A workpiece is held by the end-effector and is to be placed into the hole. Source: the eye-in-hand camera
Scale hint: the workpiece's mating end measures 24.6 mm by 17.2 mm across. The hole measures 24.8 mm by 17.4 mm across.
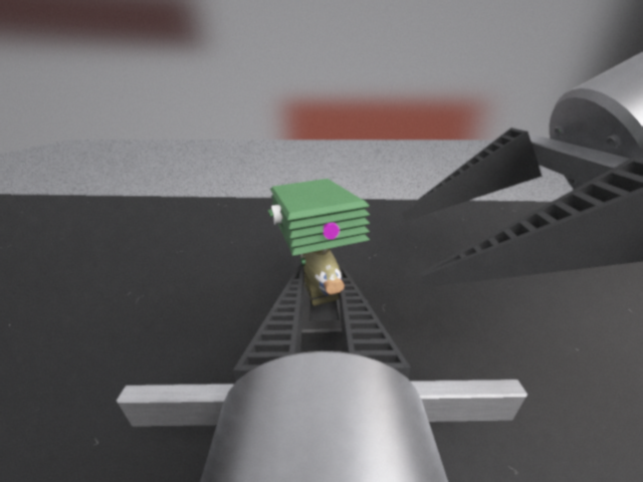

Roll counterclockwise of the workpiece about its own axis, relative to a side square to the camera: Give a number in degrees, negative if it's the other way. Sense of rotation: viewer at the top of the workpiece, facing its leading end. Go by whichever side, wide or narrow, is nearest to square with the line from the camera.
13.9
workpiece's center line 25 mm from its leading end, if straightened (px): (320, 257)

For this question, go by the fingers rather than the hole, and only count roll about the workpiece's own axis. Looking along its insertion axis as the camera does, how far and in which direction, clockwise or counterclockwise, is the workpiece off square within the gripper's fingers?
It's 16.4° counterclockwise off square in the fingers.
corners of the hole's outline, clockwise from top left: (309, 293), (335, 293), (339, 320), (309, 321)
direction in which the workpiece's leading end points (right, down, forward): [0.07, 0.91, 0.42]

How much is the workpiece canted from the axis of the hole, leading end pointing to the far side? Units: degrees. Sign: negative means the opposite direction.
-4.6

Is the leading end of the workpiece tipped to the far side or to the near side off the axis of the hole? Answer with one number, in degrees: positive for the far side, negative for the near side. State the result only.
-4.6

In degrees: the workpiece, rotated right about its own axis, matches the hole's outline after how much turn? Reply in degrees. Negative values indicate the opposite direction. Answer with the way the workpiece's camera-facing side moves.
-15.1

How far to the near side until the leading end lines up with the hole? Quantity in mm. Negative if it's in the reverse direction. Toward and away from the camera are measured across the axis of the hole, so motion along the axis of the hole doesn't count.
0
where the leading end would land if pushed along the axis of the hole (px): (321, 306)

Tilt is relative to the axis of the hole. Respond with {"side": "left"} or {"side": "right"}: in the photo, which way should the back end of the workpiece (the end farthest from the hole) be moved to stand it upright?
{"side": "right"}

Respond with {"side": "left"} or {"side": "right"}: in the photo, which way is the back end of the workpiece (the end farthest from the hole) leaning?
{"side": "left"}
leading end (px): (321, 292)

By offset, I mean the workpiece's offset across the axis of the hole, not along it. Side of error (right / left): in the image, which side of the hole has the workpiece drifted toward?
Left

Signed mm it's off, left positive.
1 mm
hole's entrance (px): (323, 306)
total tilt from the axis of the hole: 5.9 degrees
